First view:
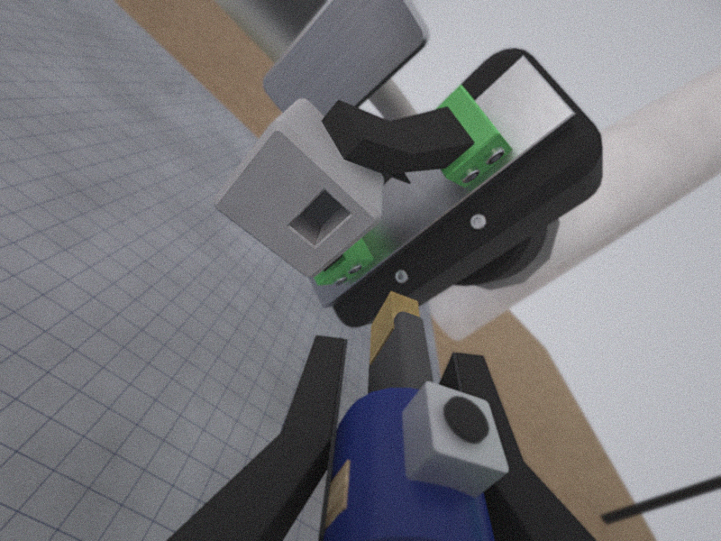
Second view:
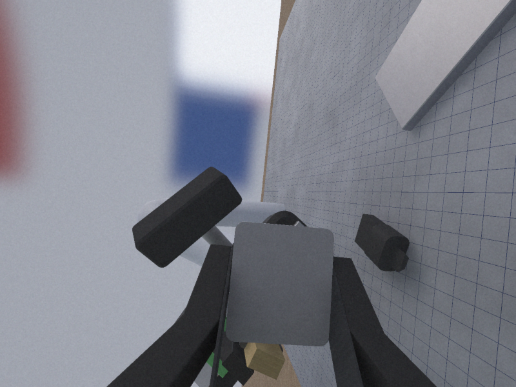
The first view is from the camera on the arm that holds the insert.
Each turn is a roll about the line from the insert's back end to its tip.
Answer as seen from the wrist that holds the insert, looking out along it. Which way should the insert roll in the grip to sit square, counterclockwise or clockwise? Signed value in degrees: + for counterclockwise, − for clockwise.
+16

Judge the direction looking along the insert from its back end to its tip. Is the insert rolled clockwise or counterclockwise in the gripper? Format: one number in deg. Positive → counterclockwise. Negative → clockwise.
-16
